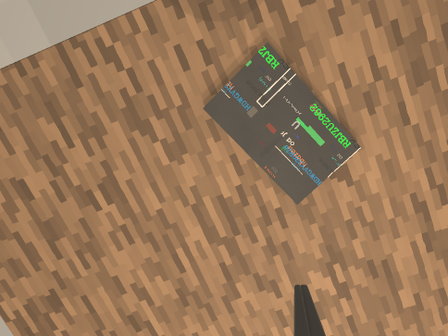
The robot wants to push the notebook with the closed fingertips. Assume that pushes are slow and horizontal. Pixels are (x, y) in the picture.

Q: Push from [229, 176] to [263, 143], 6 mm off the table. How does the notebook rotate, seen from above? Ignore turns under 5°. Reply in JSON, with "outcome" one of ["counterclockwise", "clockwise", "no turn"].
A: {"outcome": "no turn"}
